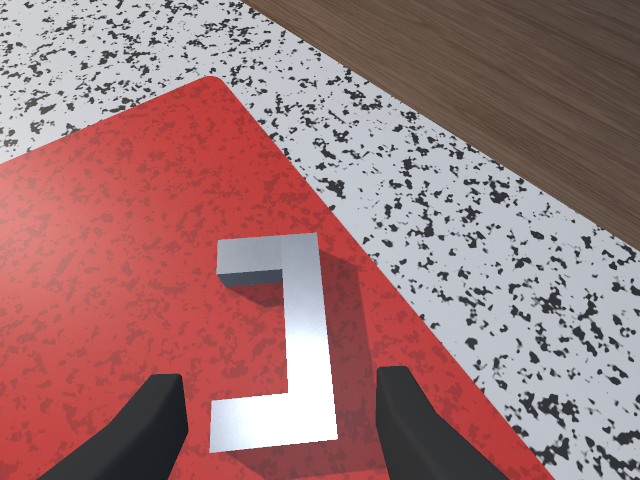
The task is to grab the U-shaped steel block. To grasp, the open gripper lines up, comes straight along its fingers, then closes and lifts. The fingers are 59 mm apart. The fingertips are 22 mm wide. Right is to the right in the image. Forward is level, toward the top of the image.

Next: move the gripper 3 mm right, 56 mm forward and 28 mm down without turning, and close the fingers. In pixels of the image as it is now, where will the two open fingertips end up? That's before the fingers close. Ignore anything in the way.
(233, 270) and (364, 266)

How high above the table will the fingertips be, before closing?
26 mm

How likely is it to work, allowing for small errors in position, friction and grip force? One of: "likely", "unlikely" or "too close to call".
too close to call

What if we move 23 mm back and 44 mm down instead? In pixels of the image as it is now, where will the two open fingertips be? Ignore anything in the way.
(212, 471) and (362, 465)

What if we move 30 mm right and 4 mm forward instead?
(282, 389) and (467, 382)

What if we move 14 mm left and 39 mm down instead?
(181, 407) and (326, 401)

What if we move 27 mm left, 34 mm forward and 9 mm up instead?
(112, 288) and (292, 283)

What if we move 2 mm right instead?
(190, 404) and (381, 397)

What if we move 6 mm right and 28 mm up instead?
(173, 401) and (419, 392)

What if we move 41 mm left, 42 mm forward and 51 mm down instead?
(149, 312) and (270, 308)

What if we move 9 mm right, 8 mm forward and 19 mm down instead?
(230, 380) and (390, 374)
